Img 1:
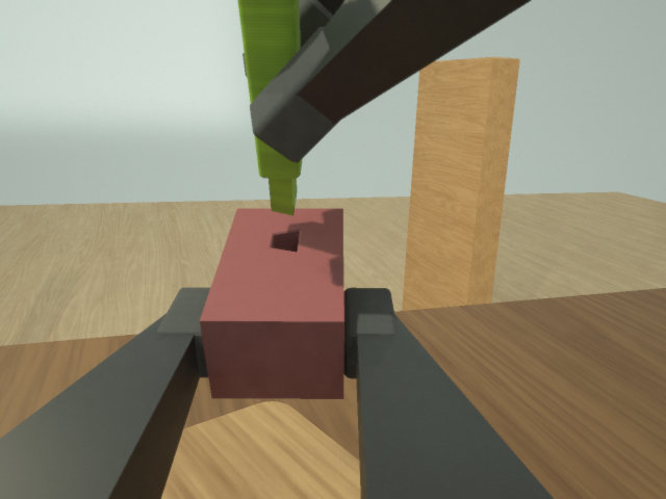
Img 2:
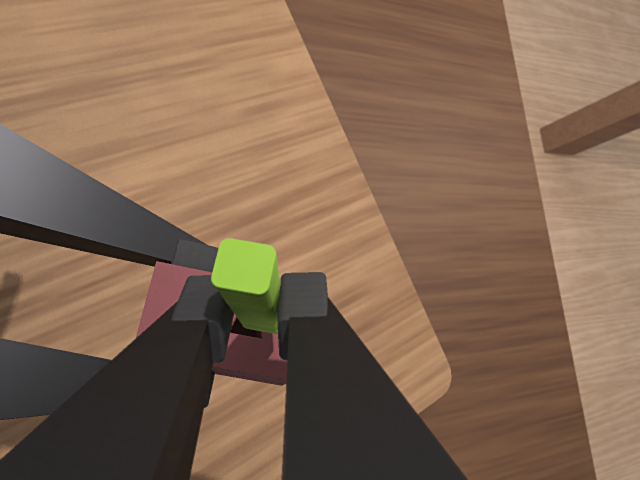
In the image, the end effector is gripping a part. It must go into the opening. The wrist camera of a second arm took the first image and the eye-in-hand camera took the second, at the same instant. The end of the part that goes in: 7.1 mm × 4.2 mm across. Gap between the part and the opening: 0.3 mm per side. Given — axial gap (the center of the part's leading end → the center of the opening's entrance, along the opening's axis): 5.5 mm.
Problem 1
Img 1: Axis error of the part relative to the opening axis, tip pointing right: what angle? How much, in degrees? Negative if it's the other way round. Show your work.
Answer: Tip at (284,204)
30 mm back along its center line: (272,45)
If it were straight, that would be at (274,32)
The difference has a component of 2.7 px left
At about 6.58 px/mm, that's 2.7 / 6.58 = 0.4 mm
Its tail end leans asin(0.4 / 30) = 1° that way, so its tip points right
Answer: 1
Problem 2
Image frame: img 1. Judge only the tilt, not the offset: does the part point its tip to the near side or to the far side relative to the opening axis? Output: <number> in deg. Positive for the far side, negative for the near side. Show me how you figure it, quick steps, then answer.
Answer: If it were straight, the part would be seen about 63° from end-on
It's seen about 52° from end-on
Its tail end leans 63 - 52 = 11° to the near side, so its tip points to the far side
Answer: 11
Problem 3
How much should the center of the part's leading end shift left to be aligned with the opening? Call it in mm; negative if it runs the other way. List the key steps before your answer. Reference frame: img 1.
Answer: Tip at (284,204), opening at (285,240)
Gap along the axis ≈ 5.5 mm
Pushed straight in, it lands at (285,229)
Its miss has a component of 0.6 px right
Scale that way ≈ 5.39 px/mm
Offset = 0.6 / 5.39 = 0.1 mm
Answer: 0.1
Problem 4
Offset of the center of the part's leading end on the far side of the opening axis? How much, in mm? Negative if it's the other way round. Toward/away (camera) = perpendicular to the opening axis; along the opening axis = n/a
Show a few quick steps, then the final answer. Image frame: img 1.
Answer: Tip at (284,204), opening at (285,240)
Gap along the axis ≈ 5.5 mm
Pushed straight in, it lands at (285,229)
Its miss has a component of 10.2 px to the far side
Scale that way ≈ 2.66 px/mm
Offset = 10.2 / 2.66 = 3.8 mm
Answer: 3.8
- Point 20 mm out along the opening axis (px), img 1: (279,135)
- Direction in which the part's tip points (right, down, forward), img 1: [0.00, 0.73, 0.68]
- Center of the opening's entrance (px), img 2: (247,325)
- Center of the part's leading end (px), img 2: (266,322)
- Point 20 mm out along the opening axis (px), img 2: (256,307)
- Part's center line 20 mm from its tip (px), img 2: (257,301)
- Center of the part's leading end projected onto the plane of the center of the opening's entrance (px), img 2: (263,327)
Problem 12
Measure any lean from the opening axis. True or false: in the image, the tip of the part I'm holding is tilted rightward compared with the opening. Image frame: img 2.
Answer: True
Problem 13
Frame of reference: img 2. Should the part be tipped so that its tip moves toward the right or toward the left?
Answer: Its tip should move toward the left.
